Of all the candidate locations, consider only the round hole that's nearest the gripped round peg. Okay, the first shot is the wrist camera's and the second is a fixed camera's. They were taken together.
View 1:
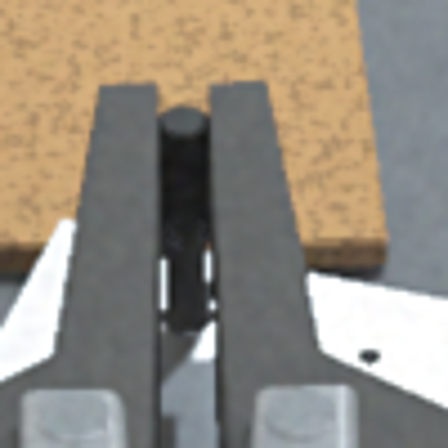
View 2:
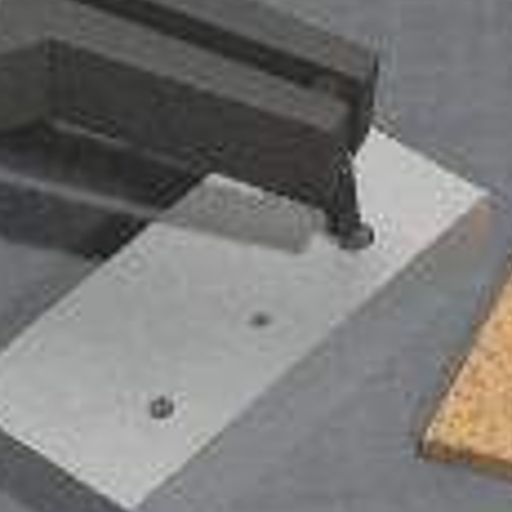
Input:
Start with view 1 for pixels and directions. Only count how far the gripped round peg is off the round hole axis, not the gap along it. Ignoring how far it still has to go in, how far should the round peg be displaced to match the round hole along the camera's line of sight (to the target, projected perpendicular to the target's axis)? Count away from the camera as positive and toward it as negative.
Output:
+1 mm
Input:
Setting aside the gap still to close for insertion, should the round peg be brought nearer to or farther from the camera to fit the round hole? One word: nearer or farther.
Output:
farther
